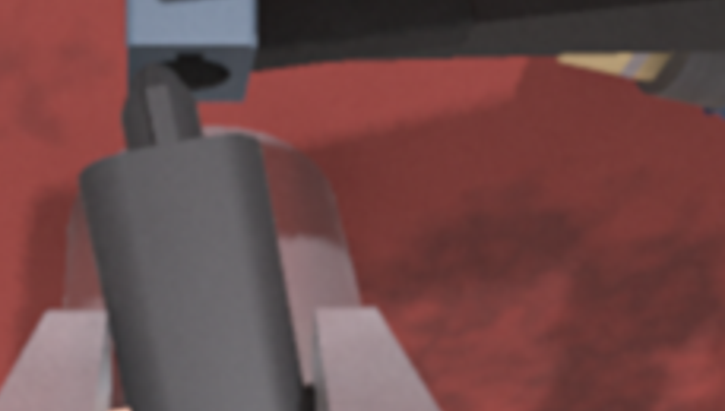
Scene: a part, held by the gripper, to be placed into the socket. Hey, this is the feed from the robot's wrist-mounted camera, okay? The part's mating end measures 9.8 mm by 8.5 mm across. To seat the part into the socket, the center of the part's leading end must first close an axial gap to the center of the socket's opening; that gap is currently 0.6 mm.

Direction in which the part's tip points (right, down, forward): [-0.18, -0.96, 0.21]
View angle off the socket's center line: 68 deg
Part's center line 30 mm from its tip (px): (203, 336)

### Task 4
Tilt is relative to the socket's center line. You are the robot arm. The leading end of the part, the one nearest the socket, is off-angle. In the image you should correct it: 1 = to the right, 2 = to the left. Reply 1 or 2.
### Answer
1

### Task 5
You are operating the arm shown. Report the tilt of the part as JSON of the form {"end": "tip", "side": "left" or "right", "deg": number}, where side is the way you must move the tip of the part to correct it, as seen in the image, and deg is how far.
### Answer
{"end": "tip", "side": "right", "deg": 10}
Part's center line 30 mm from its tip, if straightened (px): (152, 346)
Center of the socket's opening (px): (188, 75)
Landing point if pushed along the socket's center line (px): (151, 69)

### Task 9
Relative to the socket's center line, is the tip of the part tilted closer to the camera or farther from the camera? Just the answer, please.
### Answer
Farther

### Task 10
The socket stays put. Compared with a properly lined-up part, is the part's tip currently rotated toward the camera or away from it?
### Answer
The tip is rotated 4° away from the camera.

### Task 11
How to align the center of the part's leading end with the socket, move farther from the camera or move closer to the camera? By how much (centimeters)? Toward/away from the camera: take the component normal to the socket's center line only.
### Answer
Farther, 0.16 cm
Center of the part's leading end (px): (151, 74)
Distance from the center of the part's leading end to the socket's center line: 0.43 cm
